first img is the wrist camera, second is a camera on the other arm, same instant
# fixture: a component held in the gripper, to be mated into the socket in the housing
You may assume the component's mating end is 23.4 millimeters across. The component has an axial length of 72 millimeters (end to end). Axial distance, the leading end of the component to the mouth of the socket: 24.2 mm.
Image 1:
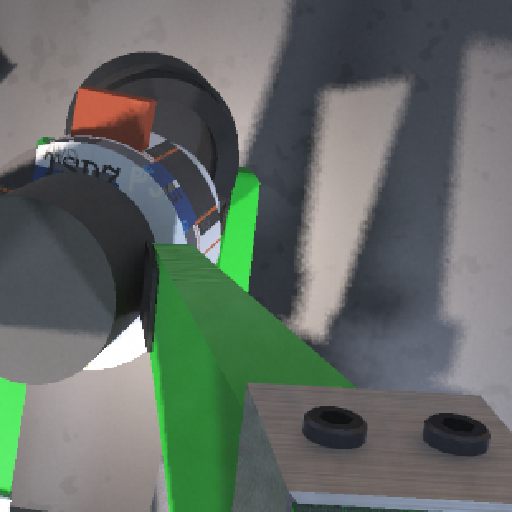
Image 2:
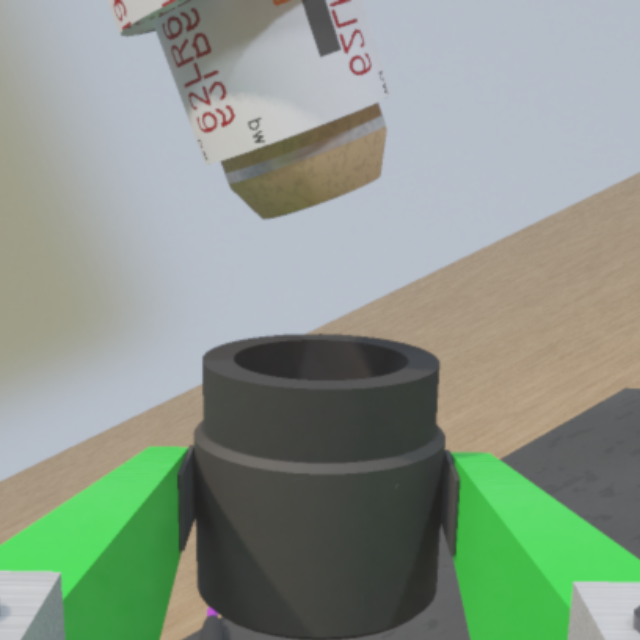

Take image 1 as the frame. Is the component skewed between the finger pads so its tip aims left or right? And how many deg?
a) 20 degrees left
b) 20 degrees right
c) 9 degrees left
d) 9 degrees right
b
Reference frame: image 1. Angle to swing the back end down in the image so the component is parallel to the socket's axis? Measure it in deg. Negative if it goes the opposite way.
2
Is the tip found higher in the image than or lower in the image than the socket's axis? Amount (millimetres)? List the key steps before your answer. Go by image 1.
Tip at (160, 200), socket at (156, 160)
Gap along the axis ≈ 24.2 mm
Pushed straight in, it lands at (151, 174)
Its miss has a component of 13.6 px down in the image
Scale that way ≈ 4.51 px/mm
Offset = 13.6 / 4.51 = 3.0 mm
So: 3.0 mm lower
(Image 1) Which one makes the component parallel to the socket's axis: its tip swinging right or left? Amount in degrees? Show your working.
Tip at (160, 200)
50 mm back along its center line: (76, 256)
If it were straight, that would be at (188, 275)
The difference has a component of 111.3 px left
At about 6.42 px/mm, that's 111.3 / 6.42 = 17.3 mm
Its back end leans asin(17.3 / 50) = 20° that way, so its tip points right
So: 20 degrees left
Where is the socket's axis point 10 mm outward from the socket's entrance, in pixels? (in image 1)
(159, 170)
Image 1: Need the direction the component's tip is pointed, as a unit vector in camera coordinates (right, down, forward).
[0.37, -0.22, 0.90]
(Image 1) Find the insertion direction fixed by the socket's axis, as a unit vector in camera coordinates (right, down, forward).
[0.02, -0.27, 0.96]
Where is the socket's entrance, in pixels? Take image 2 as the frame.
(321, 358)
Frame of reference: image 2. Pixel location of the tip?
(321, 197)
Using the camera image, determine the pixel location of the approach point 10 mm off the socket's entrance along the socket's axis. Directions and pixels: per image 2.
(322, 292)
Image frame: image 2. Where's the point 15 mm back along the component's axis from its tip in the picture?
(284, 91)
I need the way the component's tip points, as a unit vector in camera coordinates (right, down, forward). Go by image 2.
[0.33, 0.89, 0.32]
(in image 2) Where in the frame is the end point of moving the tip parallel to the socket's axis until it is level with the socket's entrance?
(318, 363)
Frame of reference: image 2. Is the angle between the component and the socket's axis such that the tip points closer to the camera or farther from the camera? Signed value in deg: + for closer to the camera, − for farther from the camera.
-1
